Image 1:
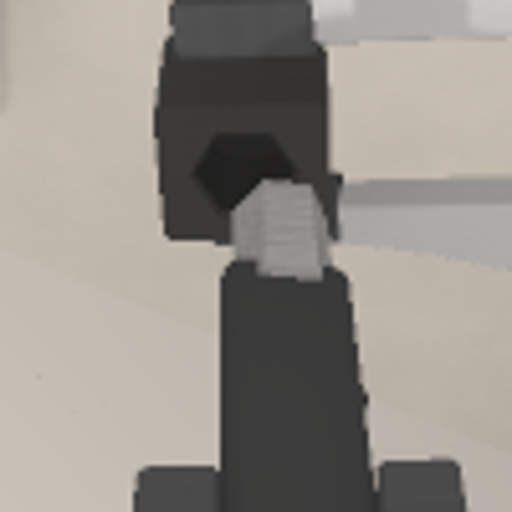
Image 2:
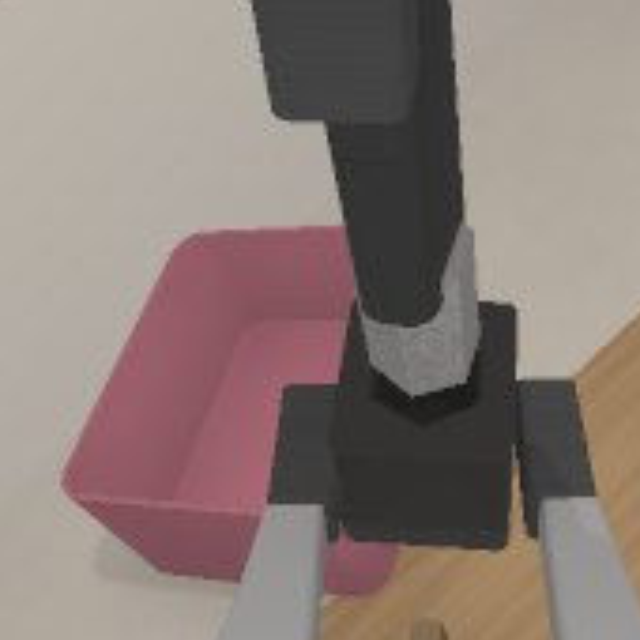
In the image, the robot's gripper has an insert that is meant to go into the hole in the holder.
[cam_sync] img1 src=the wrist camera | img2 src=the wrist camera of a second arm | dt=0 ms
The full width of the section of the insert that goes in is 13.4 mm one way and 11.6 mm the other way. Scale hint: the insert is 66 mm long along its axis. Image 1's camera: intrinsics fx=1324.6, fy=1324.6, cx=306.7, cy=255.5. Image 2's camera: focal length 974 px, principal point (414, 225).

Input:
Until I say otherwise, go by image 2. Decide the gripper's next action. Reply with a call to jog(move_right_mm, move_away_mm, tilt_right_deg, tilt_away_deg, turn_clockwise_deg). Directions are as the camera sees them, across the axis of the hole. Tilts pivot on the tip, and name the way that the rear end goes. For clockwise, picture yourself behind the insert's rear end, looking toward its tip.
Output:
jog(0.0, 5.1, 3, 1, -10)
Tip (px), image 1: (280, 214)
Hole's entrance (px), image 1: (245, 175)
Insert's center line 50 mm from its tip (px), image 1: (296, 485)
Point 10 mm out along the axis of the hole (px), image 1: (244, 213)
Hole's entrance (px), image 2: (427, 373)
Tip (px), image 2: (425, 352)
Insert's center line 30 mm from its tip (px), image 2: (402, 169)
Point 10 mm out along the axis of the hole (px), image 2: (424, 325)
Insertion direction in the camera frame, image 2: [0.04, 0.70, 0.71]
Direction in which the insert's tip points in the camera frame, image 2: [0.08, 0.68, 0.73]
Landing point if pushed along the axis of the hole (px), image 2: (428, 406)
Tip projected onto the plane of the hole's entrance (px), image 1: (279, 171)
